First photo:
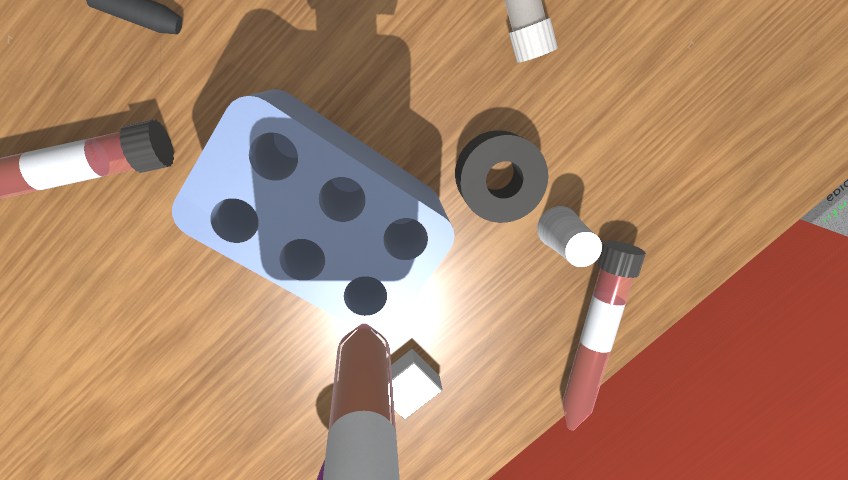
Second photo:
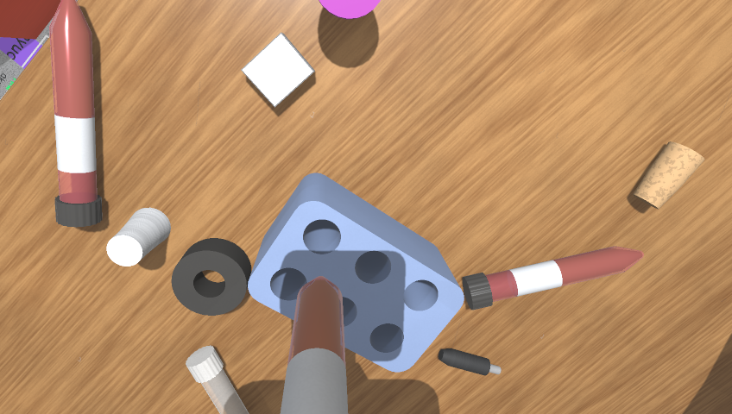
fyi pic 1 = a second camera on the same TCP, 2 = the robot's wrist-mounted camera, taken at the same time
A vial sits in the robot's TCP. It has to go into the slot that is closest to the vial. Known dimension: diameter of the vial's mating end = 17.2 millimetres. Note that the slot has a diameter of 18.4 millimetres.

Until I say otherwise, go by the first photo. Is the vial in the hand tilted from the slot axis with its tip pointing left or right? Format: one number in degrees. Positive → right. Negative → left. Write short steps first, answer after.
Tip at [364, 328]
50 mm back along its center line: [362, 421]
If it were straight, that would be at [360, 421]
The difference has a component of 2.1 px right
At about 3.82 px/mm, that's 2.1 / 3.82 = 0.5 mm
Its back end leans asin(0.5 / 50) = 1° that way, so its tip points left
Answer: -1

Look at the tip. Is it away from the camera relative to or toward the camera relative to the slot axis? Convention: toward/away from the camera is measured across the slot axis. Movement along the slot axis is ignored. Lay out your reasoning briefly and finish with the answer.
The first photo: tip at [364, 328], slot at [365, 296]
The second photo: tip at [320, 280], slot at [322, 237]
Let g be the gap along the axis, d the offset away from the first photo's camera, and s the offset to the right in the first photo
s ≈ 0.0 mm
In the first photo it looks 11.5 mm out along the axis: 0.43 g + 0.9 d = 11.5
In the second photo it looks 17.9 mm out along the axis: 0.39 g - 0.92 d - 0.02 s = 17.9
Solving: g = 35.7 mm, d = -4.3 mm
Answer: toward
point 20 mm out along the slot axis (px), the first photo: [364, 318]
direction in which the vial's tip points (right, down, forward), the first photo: [-0.10, -0.33, 0.94]
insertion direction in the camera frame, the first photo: [-0.09, -0.32, 0.94]
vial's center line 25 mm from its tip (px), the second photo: [319, 313]
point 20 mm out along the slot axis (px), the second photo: [321, 254]
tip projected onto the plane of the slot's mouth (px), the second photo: [321, 245]
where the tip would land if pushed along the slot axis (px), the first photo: [365, 287]
